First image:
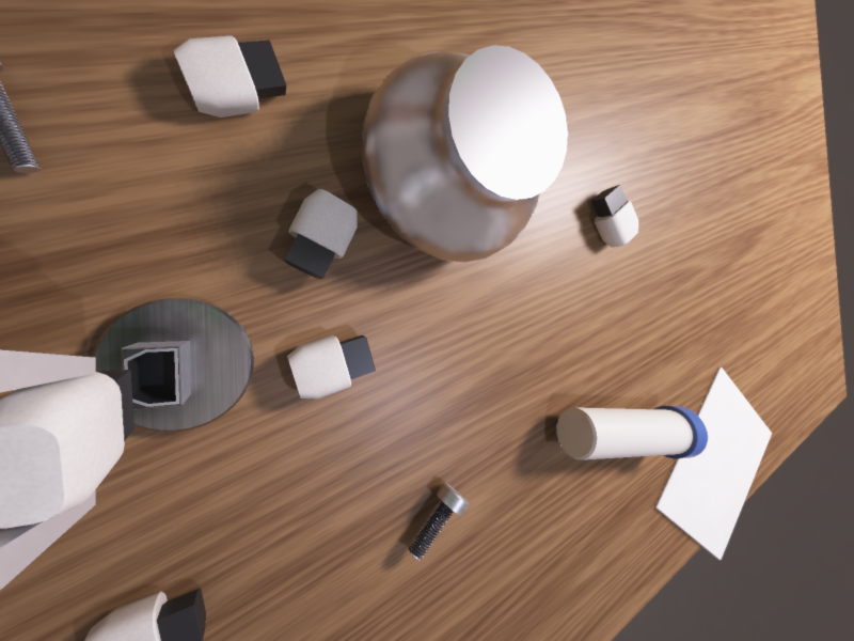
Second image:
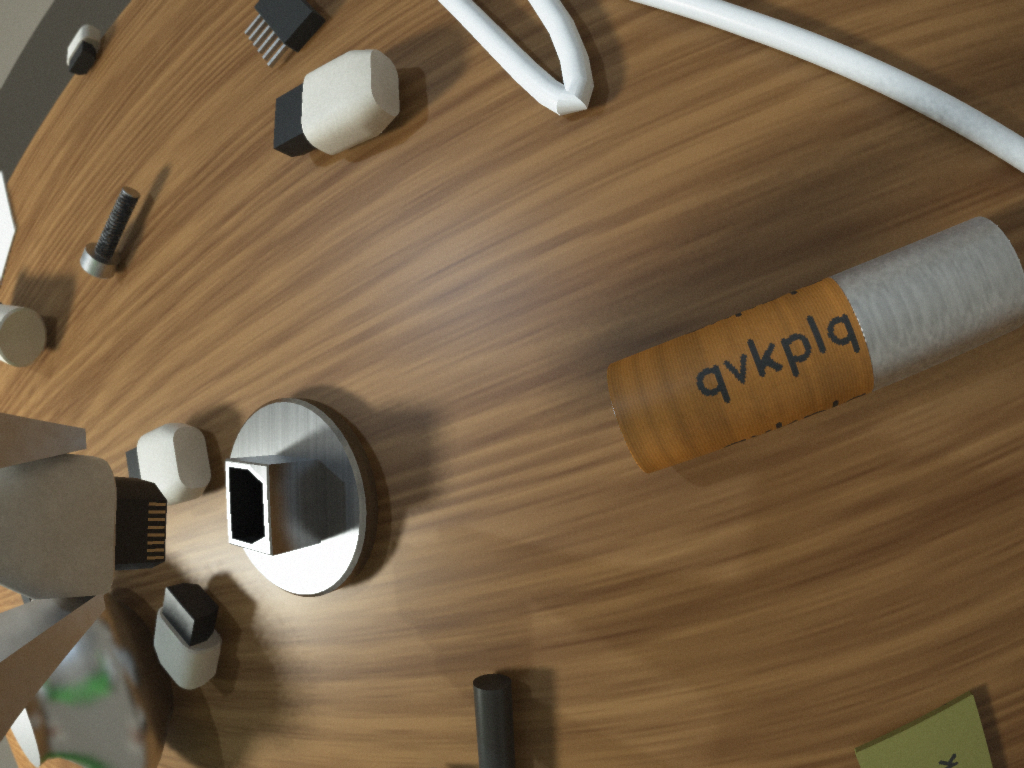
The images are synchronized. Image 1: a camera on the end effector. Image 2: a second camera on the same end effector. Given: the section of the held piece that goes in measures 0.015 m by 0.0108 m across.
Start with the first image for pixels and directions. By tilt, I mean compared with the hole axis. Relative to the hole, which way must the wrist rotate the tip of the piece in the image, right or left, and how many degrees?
Left, 2 degrees

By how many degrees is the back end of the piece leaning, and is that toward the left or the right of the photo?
2°, toward the left.

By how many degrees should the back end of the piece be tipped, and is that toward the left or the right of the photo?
2°, toward the right.

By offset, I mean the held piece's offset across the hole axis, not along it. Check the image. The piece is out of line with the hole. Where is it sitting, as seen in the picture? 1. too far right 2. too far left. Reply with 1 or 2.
2

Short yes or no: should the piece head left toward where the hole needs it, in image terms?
No

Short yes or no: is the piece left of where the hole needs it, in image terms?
Yes

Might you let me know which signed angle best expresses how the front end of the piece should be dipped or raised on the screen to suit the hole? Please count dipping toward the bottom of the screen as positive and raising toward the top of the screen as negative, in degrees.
+7°

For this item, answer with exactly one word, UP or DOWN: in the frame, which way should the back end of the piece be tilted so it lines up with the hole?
UP

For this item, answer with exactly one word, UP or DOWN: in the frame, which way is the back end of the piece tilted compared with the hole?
DOWN
